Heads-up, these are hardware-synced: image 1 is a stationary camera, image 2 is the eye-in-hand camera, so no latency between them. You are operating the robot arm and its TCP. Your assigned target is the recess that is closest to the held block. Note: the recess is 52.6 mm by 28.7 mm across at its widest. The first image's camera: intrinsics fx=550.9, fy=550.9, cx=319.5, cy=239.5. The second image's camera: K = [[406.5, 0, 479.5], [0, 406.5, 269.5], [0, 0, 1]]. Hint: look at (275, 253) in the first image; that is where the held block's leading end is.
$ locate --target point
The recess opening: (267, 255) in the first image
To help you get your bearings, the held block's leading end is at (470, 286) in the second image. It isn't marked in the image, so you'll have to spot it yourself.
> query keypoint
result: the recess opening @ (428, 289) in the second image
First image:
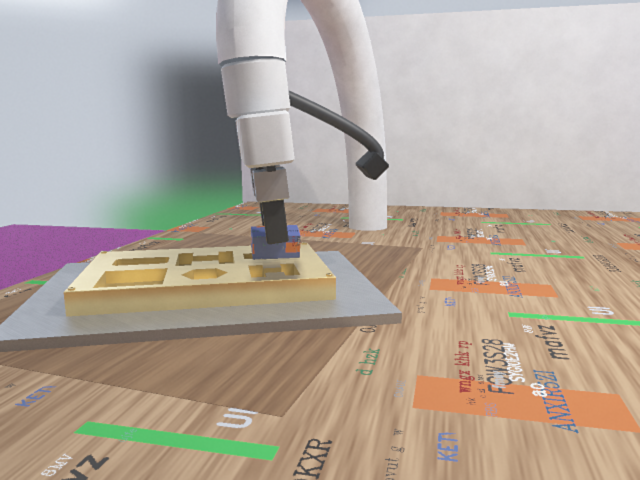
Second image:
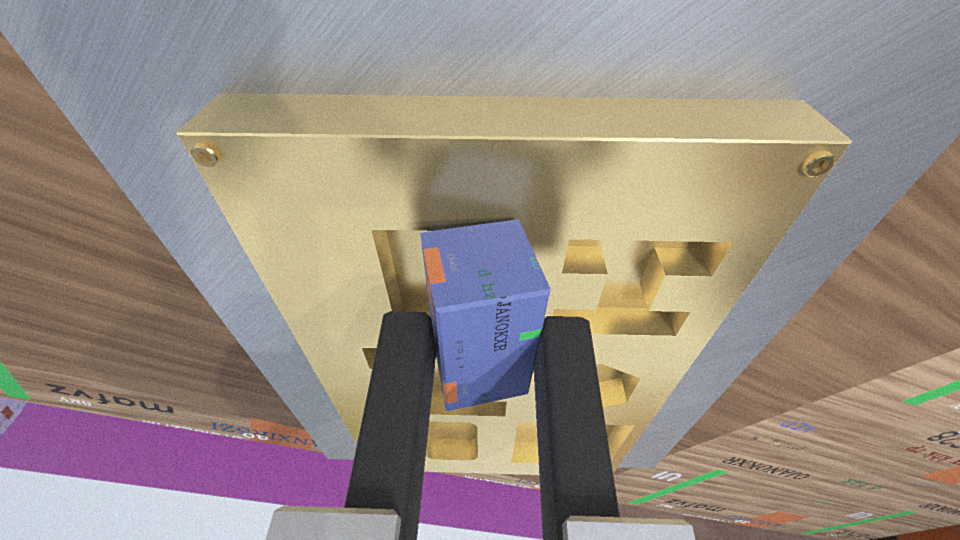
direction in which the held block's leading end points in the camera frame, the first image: [-0.04, 0.90, 0.43]
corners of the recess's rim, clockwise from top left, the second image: (371, 229), (468, 231), (471, 334), (397, 333)
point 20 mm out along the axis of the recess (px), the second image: (420, 338)
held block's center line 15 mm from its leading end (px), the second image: (480, 323)
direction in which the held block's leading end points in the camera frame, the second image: [-0.22, -0.71, 0.67]
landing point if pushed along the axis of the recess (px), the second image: (470, 274)
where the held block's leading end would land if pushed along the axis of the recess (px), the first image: (275, 257)
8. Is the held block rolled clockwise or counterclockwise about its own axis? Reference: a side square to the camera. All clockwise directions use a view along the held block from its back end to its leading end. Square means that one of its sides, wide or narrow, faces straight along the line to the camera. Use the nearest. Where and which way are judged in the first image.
counterclockwise
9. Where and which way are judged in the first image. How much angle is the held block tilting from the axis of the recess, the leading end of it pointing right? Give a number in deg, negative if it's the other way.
-1
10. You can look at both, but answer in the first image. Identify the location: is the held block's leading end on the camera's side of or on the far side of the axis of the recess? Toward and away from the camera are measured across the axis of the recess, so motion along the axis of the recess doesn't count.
camera's side
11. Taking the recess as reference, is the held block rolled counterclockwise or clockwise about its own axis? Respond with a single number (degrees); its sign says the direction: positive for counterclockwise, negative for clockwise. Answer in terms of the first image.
-1
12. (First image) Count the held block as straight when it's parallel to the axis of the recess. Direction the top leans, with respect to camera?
Toward the camera.
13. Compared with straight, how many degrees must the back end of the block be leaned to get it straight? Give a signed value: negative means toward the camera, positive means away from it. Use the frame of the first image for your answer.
+15°
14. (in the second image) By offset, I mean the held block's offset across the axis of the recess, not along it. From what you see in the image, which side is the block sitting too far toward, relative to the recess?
The right
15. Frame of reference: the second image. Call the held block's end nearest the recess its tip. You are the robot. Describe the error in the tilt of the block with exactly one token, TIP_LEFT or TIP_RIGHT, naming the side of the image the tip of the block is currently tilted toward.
TIP_LEFT
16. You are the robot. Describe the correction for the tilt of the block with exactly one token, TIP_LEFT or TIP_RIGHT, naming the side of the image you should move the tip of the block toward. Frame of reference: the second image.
TIP_RIGHT
